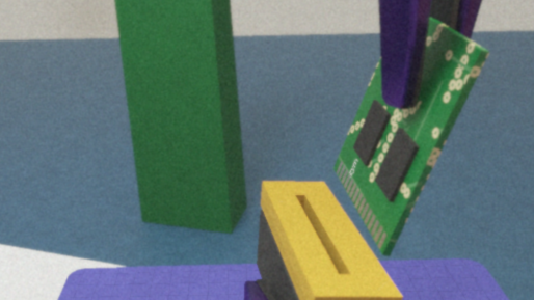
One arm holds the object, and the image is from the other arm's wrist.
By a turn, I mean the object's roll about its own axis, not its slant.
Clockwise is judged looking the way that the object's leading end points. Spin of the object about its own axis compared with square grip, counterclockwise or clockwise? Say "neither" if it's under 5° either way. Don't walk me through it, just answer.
clockwise

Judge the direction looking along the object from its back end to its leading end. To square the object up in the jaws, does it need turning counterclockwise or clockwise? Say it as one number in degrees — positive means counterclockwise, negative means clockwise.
30

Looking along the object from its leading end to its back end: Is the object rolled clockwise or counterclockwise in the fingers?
counterclockwise

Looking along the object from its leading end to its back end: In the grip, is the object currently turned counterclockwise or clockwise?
counterclockwise
